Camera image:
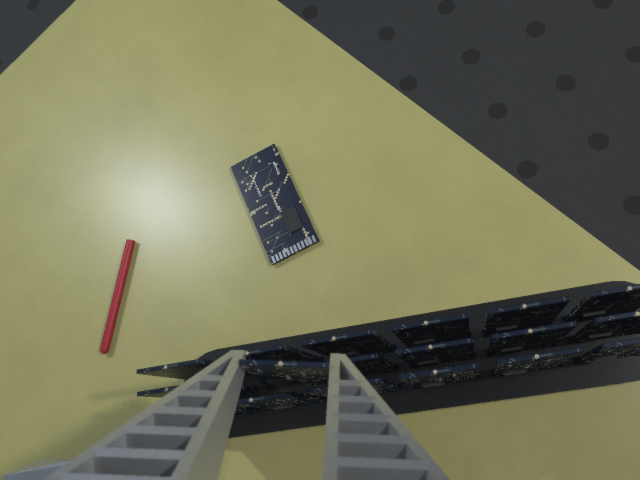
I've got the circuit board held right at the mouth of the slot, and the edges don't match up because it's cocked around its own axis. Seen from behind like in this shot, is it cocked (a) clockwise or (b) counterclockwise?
a

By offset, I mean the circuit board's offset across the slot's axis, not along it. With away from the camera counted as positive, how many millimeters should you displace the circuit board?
10 mm

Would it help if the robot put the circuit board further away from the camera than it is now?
Yes

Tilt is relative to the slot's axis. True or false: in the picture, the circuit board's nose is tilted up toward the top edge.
False

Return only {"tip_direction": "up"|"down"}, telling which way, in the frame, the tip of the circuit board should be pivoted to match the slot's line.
{"tip_direction": "up"}

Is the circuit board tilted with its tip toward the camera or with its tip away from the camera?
It's tilted 13° with its tip away from the camera.

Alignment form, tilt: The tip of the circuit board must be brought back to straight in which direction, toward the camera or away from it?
The tip must be brought back 13° toward the camera.
